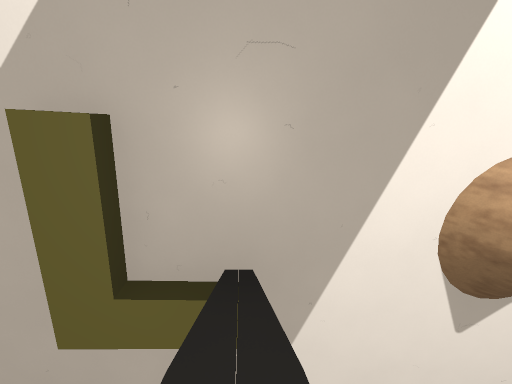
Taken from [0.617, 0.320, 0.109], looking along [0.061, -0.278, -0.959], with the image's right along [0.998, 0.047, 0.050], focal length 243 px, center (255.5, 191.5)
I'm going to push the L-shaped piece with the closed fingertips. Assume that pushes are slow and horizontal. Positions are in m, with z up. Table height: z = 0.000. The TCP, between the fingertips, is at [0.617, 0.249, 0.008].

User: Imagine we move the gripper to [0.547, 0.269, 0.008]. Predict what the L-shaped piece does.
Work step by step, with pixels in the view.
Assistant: The push goes from [238, 276] to [79, 235].
In the view, it goes mostly left.
The center of mass is at [121, 268].
The push's line passes above the center of mass.
Pushing left, above the center of mass, turns it counterclockwise.
Answer: It slides, and turns counterclockwise by about 5° (seen from above).

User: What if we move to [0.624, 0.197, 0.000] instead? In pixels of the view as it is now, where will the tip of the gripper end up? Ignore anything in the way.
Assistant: [249, 345]

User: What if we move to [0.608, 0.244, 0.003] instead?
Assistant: [220, 277]

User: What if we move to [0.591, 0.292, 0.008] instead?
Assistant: [180, 187]
